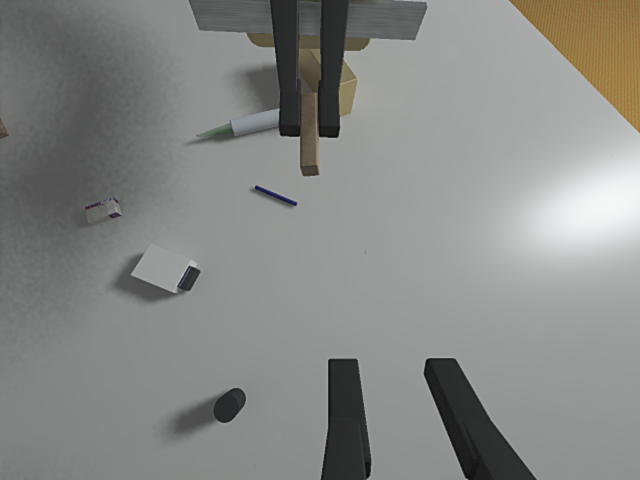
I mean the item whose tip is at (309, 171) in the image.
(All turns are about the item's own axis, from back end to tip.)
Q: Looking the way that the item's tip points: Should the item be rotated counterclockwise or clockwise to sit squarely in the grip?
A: Counterclockwise
